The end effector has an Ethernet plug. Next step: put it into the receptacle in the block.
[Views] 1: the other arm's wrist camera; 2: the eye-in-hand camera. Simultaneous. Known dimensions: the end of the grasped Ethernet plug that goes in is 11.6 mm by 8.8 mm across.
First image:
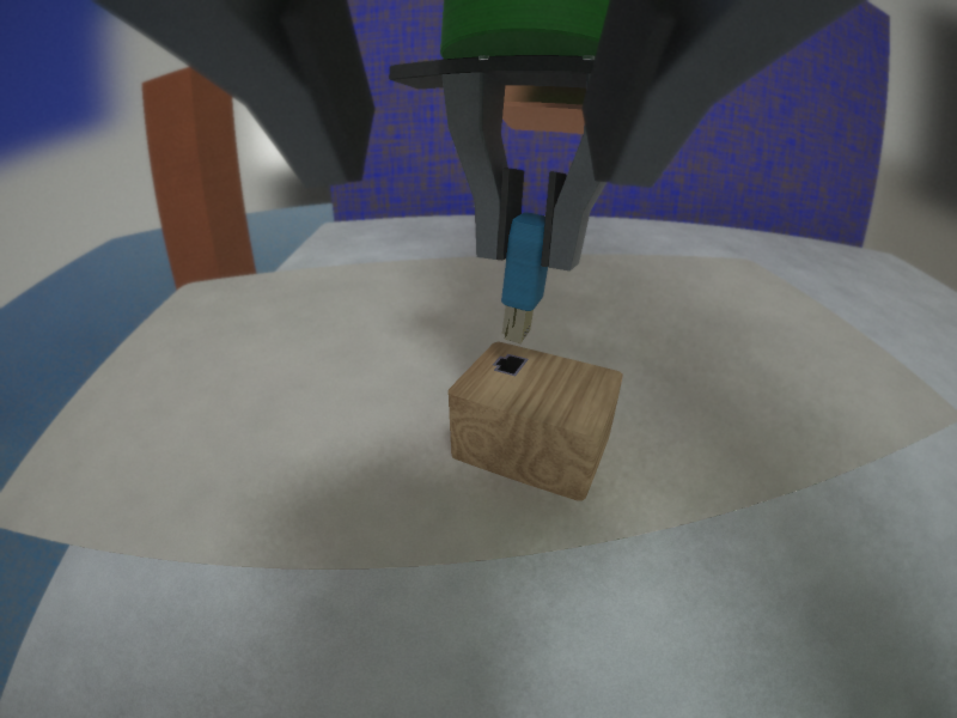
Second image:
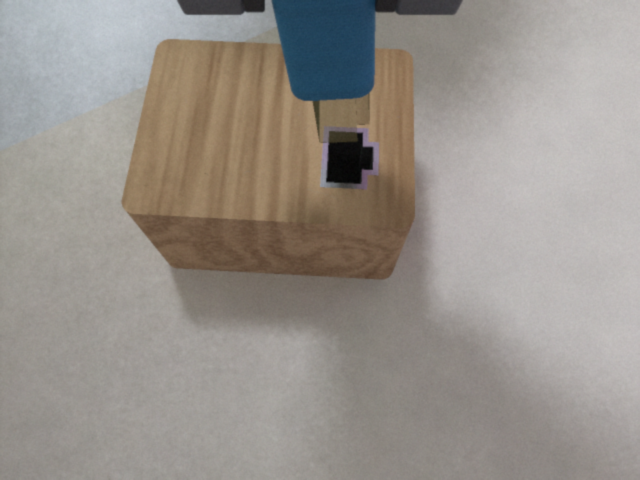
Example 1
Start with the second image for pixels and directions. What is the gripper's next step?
Swing the Ethernet plug's rear end 5° right, pivoting on its tip. Turn it 3° clockwise, as seen from its rear end. Shift the Ethernet plug 2 mm right. Then guide it straight in.
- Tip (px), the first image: (517, 335)
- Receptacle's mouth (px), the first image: (511, 364)
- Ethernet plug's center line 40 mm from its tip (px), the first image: (531, 235)
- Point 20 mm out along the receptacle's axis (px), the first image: (513, 319)
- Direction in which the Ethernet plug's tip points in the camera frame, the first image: [-0.08, 0.83, 0.55]
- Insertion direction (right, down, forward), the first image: [0.00, 0.85, 0.52]
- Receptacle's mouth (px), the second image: (345, 157)
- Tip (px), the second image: (337, 115)
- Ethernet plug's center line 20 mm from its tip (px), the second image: (329, 31)
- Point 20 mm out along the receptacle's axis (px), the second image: (350, 94)
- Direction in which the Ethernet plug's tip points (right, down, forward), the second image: [0.09, 0.38, 0.92]
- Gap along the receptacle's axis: 14 mm
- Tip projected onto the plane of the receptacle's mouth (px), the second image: (335, 156)
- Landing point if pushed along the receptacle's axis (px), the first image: (515, 365)
